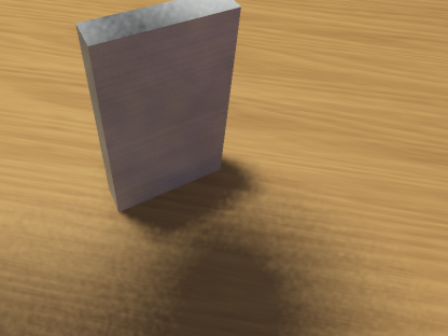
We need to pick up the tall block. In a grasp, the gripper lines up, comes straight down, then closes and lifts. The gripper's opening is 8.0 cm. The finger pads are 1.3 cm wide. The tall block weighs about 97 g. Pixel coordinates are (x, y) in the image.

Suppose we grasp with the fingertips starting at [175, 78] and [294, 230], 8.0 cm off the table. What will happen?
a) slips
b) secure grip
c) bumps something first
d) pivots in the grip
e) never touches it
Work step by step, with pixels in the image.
Way in: a finger hits the tall block at [159, 24].
Answer: c
